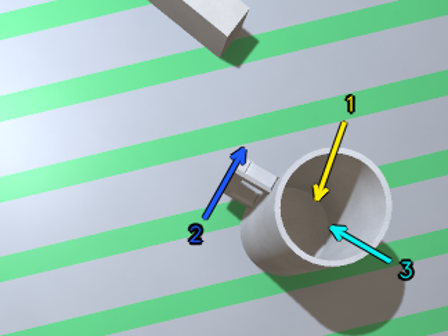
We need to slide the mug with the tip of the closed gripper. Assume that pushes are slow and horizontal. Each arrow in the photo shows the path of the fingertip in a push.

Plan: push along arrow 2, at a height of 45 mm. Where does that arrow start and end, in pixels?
From [205, 217] to [243, 150]

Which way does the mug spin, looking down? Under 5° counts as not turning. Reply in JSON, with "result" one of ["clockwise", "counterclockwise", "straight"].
{"result": "clockwise"}
